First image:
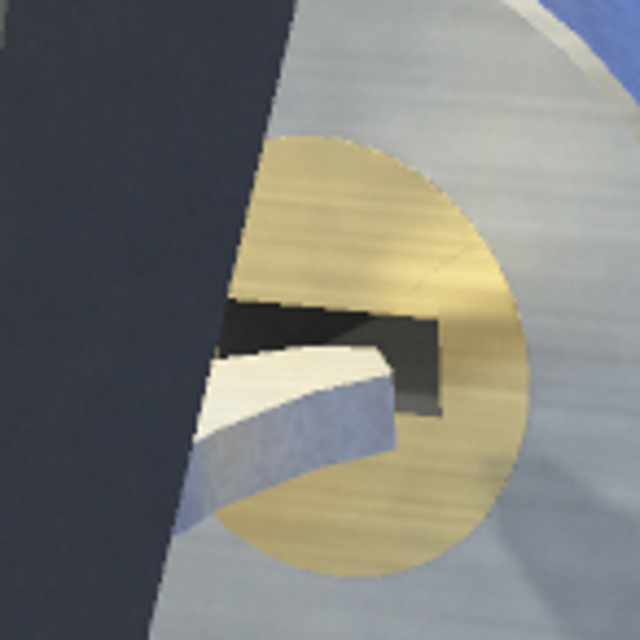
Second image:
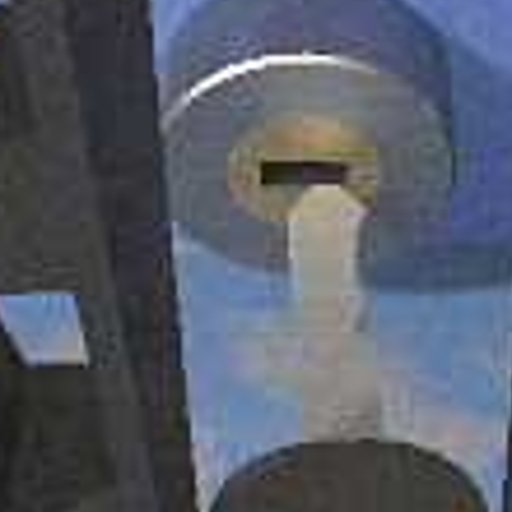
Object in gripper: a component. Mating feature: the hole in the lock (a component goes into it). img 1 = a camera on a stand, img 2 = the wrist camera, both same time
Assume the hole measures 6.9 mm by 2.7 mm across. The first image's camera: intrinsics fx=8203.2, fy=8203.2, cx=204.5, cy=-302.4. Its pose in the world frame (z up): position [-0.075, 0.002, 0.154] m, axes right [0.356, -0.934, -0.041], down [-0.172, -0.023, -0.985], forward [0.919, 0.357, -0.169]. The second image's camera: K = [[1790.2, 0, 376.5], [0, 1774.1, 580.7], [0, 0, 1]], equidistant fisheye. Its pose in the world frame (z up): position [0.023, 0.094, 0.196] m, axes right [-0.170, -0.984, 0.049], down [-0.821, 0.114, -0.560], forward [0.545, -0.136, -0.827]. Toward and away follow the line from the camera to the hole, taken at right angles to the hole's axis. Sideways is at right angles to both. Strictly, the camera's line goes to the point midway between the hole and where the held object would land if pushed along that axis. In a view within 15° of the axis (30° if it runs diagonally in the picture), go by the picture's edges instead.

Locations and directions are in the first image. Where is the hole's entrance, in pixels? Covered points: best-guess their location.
(328, 356)

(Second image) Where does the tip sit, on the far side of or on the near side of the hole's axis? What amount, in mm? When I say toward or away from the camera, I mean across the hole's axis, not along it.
Far side, 0.1 mm

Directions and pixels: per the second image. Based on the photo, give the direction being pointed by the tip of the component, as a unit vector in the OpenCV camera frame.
[-0.06, -0.80, 0.60]

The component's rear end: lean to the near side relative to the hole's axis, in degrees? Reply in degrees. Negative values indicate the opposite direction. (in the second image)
3

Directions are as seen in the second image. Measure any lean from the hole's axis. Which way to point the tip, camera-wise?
Toward the camera.

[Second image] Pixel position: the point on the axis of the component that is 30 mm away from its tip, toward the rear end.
(344, 486)

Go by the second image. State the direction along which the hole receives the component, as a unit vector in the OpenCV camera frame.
[-0.02, -0.83, 0.56]

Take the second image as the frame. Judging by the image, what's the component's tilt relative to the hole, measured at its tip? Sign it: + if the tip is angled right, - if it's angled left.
-2°

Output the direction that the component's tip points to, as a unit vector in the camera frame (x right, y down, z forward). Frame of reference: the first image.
[0.46, -0.12, 0.88]

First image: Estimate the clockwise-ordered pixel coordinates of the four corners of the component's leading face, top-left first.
(313, 345), (376, 348), (380, 423), (317, 420)

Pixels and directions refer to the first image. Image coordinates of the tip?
(346, 384)

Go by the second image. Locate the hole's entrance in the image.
(304, 174)

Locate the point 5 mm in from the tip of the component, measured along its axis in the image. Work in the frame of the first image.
(260, 421)

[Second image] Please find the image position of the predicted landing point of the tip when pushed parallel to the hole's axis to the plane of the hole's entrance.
(327, 175)

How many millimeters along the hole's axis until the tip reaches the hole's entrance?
2.3 mm

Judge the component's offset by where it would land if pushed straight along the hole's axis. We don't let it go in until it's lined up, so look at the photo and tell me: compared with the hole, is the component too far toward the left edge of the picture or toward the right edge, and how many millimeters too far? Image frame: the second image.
Toward the right edge, 1.8 mm

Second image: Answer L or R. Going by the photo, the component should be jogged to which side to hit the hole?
L

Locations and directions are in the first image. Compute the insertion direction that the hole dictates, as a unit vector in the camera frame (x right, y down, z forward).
[0.50, -0.17, 0.85]

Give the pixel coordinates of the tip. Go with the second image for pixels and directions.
(327, 194)

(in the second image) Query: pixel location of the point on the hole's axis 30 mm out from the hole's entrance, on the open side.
(299, 473)

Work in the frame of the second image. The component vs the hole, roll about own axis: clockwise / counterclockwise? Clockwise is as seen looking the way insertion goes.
Counterclockwise

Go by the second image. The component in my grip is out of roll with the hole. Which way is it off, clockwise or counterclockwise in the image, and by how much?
Counterclockwise, by 2°.

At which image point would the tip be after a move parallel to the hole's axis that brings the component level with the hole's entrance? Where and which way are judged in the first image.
(387, 364)

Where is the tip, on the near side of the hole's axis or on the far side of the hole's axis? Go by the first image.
Near side

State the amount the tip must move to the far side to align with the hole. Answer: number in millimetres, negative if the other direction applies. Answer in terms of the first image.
1.6

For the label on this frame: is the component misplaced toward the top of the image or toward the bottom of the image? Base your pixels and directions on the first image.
Bottom

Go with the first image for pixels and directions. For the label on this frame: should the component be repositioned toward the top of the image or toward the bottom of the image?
Top
